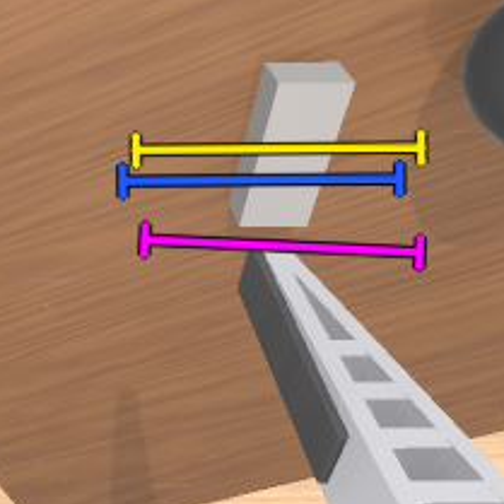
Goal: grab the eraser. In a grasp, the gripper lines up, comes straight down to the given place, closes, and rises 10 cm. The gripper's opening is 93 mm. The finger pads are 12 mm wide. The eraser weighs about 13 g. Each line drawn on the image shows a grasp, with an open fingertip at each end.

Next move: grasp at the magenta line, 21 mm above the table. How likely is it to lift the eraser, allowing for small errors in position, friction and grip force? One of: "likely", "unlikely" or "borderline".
unlikely
